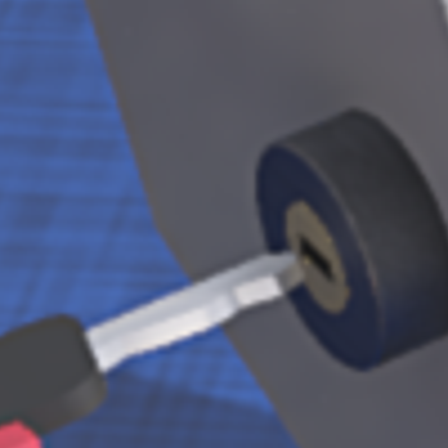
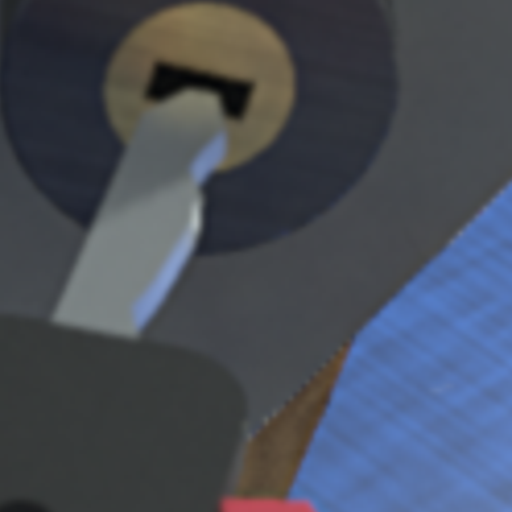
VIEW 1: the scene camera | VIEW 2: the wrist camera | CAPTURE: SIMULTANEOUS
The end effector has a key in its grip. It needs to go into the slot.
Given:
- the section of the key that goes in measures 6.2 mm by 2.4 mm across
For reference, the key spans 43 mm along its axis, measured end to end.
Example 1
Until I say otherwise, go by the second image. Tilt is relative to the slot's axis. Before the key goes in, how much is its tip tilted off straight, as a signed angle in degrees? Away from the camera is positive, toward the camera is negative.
-6°

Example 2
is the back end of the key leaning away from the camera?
yes

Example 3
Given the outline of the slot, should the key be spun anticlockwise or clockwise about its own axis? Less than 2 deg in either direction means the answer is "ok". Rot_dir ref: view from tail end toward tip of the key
Clockwise

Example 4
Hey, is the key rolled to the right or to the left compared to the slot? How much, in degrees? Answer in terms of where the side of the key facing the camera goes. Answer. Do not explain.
14 deg left

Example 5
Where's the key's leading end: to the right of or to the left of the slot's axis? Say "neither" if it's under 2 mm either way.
neither

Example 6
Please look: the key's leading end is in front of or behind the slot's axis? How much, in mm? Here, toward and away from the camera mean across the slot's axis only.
0.0 mm

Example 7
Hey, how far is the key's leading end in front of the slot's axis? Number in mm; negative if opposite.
0.0

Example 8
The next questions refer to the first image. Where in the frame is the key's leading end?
(299, 265)

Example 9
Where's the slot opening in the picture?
(316, 258)

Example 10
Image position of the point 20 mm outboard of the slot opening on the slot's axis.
(150, 329)

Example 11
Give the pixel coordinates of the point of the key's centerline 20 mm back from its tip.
(123, 340)

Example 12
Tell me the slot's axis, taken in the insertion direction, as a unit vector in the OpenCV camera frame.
[0.85, -0.37, 0.39]

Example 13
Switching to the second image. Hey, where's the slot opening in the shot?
(199, 90)

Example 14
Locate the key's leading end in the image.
(201, 107)

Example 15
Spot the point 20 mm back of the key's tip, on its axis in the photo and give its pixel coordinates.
(116, 315)

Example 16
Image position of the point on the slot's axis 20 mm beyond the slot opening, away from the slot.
(216, 265)

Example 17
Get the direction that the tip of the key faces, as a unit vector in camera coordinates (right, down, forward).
[0.29, -0.75, 0.60]

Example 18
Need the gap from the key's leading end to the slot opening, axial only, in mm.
2.1

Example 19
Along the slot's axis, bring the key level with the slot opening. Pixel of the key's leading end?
(199, 91)

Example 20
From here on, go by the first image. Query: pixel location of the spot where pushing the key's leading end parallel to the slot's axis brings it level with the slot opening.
(316, 258)
